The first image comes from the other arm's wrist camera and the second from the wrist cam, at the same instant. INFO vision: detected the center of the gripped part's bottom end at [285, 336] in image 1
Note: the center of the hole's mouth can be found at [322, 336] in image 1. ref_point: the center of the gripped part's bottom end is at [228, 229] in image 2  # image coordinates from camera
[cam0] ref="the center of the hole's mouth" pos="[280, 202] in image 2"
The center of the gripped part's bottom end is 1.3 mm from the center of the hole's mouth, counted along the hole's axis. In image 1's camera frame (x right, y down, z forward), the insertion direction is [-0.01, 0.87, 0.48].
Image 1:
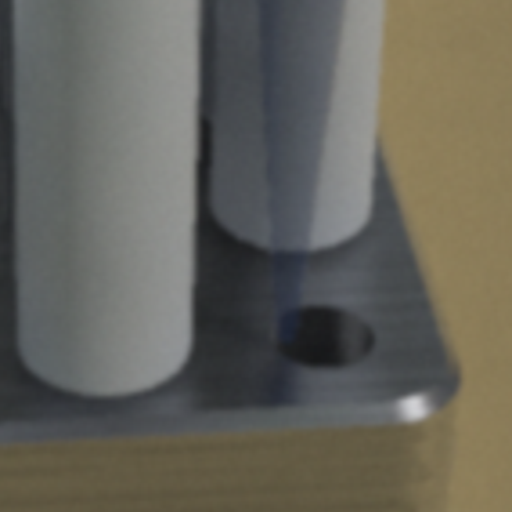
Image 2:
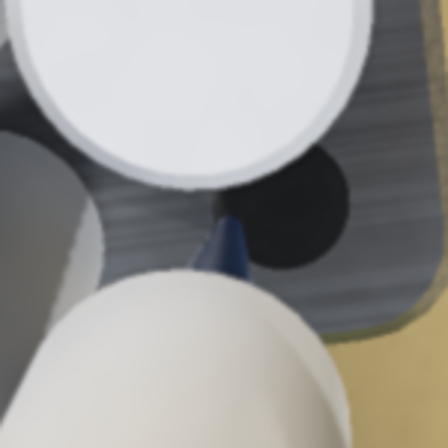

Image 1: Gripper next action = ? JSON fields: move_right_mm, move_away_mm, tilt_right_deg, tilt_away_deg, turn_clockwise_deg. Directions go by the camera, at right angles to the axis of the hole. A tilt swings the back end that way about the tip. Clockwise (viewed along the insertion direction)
{"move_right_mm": 4.2, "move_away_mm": 2.2, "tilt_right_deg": 0, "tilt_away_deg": -3, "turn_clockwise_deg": 0}
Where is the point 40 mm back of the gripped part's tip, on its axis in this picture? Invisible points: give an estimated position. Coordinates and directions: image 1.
[301, 17]
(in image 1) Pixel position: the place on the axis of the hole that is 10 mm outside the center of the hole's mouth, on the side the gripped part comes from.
[327, 263]
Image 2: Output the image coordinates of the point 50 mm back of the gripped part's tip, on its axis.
[188, 418]
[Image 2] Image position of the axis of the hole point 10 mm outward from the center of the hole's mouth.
[277, 235]
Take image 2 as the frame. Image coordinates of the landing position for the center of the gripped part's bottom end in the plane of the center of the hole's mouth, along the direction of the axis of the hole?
[229, 225]
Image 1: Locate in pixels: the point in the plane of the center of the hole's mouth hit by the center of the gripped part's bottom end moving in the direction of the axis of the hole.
[284, 346]
